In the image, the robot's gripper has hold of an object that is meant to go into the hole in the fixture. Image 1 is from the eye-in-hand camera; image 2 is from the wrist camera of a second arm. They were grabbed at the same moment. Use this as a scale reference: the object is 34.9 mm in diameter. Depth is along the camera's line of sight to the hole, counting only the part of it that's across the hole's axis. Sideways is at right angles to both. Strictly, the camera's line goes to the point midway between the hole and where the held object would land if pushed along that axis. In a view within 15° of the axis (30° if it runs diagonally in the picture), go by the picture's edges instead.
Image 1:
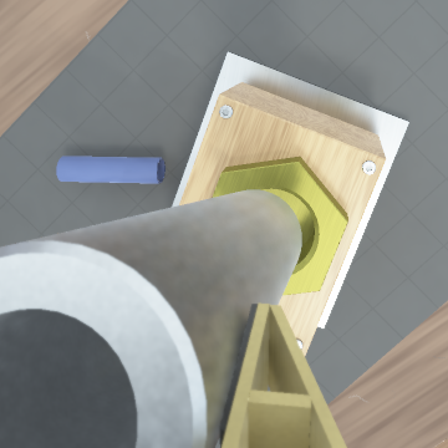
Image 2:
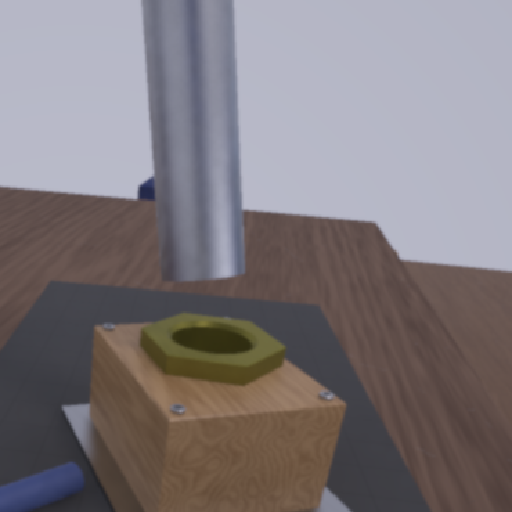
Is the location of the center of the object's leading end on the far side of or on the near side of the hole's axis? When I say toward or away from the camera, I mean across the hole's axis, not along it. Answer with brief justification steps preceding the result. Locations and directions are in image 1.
Image 1: tip at [252, 239], hole at [270, 232]
Image 2: tip at [202, 276], hole at [212, 336]
Let g be the gap along the axis, d the offset away from image 1's camera, and s the offset to the right in image 1
s ≈ -5.4 mm
In image 1 it looks 4.3 mm out along the axis: 0.39 g + 0.92 d + 0.03 s = 4.3
In image 2 it looks 24.8 mm out along the axis: 0.94 g - 0.31 d + 0.17 s = 24.8
Solving: g = 25.4 mm, d = -5.9 mm
Final answer: near side

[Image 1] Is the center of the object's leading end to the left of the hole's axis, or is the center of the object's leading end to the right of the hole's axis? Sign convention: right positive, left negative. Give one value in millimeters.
-5.4

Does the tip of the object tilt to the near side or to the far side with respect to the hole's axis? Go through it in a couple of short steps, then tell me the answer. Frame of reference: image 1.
Tip at [252, 239]
50 mm back along its center line: [222, 264]
If it were straight, that would be at [220, 315]
The difference has a component of 44.5 px to the near side
At about 3.6 px/mm, that's 44.5 / 3.6 = 12.4 mm
Its back end leans asin(12.4 / 50) = 14° that way, so its tip points to the far side
Final answer: far side
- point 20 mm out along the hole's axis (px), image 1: [263, 253]
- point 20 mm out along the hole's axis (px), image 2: [218, 292]
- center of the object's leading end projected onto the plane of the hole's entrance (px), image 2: [194, 332]
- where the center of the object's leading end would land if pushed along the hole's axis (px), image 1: [263, 214]

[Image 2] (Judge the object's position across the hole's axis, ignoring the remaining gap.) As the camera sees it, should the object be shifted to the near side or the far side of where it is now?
the near side
